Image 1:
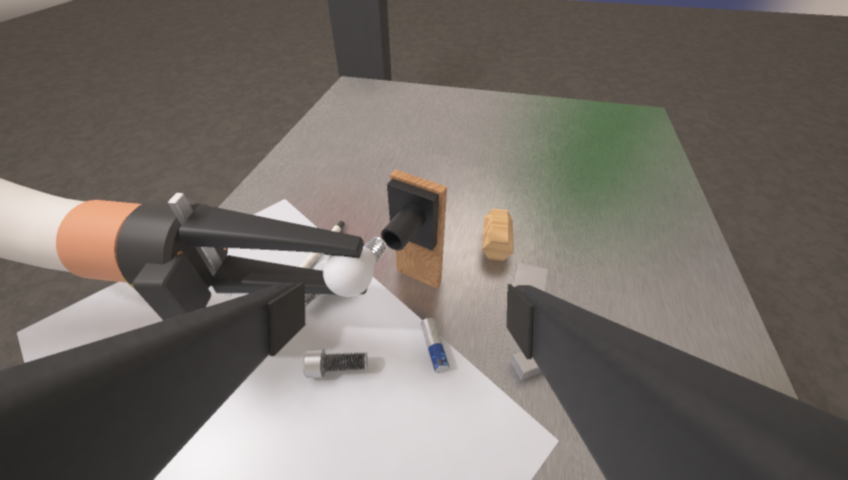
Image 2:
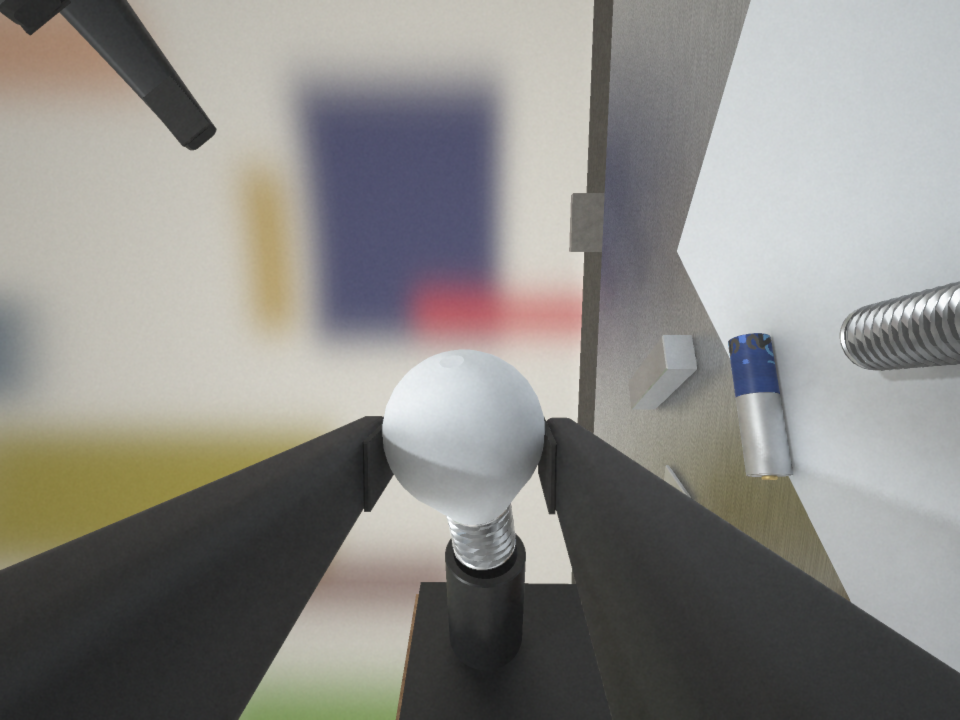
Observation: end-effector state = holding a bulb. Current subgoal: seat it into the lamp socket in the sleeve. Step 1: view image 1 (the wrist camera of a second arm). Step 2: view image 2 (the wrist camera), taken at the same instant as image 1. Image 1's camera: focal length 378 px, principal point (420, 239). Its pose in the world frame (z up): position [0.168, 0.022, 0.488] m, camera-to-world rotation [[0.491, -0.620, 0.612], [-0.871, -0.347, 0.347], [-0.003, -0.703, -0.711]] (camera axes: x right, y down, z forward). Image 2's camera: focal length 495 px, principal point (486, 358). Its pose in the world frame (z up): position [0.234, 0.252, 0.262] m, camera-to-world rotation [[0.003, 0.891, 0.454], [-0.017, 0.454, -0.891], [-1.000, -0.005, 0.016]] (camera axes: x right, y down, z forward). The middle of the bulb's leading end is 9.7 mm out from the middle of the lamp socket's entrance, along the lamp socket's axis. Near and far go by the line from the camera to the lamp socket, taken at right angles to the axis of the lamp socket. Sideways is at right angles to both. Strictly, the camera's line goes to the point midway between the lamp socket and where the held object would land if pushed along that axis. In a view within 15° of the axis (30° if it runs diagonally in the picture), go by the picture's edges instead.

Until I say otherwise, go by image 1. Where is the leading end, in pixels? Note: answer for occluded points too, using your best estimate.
(379, 245)
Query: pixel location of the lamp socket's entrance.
(392, 240)
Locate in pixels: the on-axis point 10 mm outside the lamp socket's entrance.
(385, 247)
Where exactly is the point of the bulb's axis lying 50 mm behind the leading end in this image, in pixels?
(338, 281)
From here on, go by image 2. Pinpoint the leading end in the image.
(485, 544)
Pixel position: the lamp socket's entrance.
(485, 551)
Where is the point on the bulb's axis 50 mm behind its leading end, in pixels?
(456, 387)
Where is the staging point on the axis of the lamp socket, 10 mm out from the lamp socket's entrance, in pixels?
(485, 526)
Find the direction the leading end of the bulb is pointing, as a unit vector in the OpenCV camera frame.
[0.12, 0.86, 0.49]
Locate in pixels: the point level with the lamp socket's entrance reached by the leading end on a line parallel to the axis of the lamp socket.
(485, 569)
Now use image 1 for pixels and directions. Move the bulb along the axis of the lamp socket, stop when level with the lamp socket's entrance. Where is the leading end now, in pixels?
(385, 237)
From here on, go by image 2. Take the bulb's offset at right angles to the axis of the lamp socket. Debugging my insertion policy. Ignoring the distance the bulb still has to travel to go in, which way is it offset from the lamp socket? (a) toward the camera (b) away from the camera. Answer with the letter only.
a
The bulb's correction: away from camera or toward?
Away from the camera.
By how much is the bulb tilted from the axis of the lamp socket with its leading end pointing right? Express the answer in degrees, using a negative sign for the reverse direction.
7
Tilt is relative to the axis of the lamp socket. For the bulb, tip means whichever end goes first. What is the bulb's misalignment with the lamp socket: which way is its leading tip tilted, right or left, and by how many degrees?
Right, 7 degrees
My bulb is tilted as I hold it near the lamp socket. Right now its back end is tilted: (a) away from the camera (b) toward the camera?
b
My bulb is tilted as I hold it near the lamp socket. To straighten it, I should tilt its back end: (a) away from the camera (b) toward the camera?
a
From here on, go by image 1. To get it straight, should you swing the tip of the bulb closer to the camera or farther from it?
closer
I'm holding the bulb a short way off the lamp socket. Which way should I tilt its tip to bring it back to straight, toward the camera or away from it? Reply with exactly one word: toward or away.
toward
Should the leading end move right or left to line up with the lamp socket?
right
